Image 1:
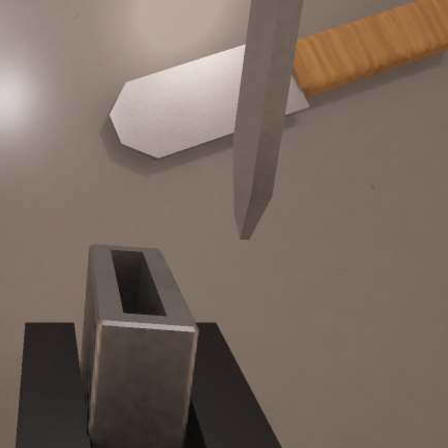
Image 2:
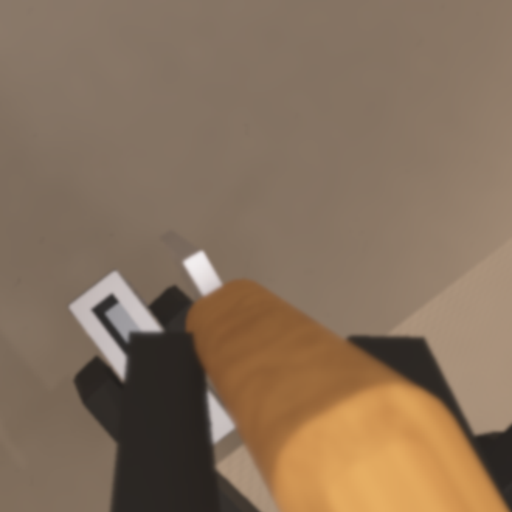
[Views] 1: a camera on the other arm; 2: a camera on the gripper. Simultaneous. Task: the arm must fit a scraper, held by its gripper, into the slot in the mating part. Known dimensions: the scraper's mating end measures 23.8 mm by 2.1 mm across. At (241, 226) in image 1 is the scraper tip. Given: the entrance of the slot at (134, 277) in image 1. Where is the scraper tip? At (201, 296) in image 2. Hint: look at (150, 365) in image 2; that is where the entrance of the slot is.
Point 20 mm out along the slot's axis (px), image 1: (150, 113)
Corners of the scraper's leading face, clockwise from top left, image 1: (233, 213), (242, 213), (249, 240), (239, 239)
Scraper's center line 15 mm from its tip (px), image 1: (258, 106)
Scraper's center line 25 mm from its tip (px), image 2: (219, 318)
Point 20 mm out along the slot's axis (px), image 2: (147, 370)
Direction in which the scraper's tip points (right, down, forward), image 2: [0.01, -0.03, 1.00]
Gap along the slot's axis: 6.6 mm
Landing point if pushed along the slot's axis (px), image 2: (200, 298)
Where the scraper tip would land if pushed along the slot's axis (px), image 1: (234, 276)
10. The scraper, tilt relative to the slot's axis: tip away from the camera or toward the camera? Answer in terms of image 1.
Away
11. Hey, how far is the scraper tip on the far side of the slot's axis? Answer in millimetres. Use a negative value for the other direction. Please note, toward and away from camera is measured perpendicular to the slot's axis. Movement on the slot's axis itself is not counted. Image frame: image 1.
6.0
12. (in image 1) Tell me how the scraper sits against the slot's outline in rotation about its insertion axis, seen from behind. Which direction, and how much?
Clockwise, 7 degrees
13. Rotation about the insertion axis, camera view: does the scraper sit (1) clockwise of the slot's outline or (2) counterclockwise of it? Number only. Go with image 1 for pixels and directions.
1
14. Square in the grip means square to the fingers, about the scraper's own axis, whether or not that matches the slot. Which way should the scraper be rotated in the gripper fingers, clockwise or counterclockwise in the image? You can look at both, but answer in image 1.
Clockwise
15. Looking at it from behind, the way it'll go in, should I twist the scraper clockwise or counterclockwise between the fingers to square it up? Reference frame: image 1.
clockwise
